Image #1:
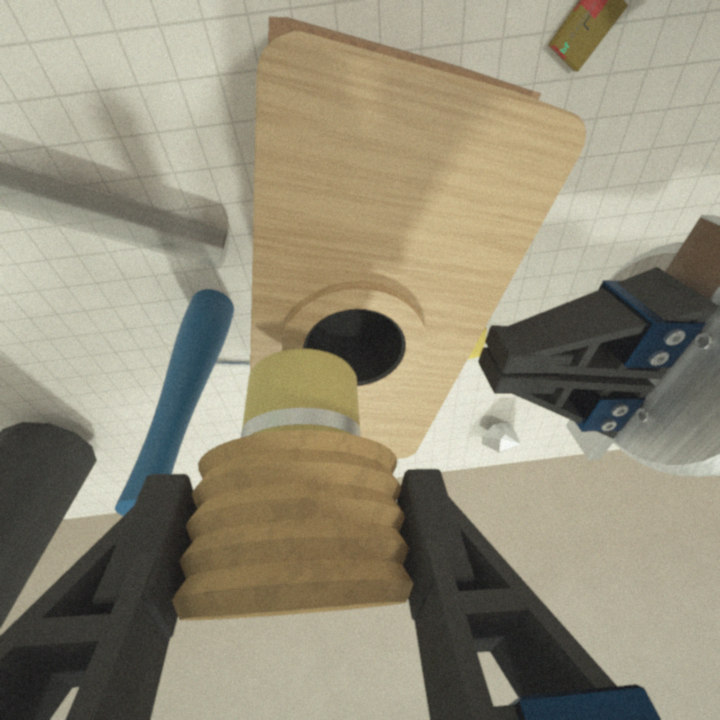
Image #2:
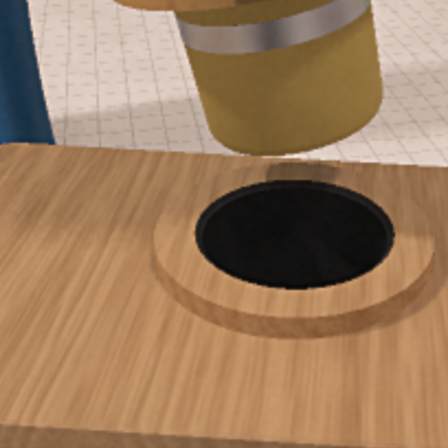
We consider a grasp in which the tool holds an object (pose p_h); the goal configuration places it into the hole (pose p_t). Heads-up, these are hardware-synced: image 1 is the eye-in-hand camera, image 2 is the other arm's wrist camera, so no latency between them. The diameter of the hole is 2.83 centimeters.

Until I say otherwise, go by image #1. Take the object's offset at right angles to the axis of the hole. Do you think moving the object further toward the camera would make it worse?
Yes
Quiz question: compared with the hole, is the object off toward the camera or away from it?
Toward it
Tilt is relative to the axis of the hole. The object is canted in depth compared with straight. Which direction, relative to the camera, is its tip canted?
Toward the camera
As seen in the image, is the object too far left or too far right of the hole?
Too far left
